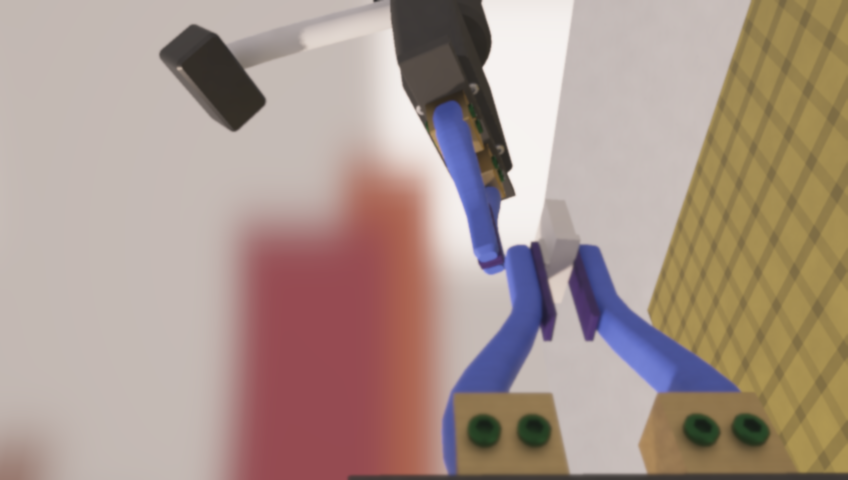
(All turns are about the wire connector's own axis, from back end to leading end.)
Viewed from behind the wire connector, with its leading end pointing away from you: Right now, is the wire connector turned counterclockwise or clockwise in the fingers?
Clockwise

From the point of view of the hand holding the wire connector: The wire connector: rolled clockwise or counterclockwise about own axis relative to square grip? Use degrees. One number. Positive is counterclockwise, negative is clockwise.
-4.5

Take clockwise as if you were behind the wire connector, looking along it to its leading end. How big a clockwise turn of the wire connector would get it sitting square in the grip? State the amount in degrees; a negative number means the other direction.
-4.5

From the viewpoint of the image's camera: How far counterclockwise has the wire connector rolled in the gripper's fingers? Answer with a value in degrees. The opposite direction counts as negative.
-4.5
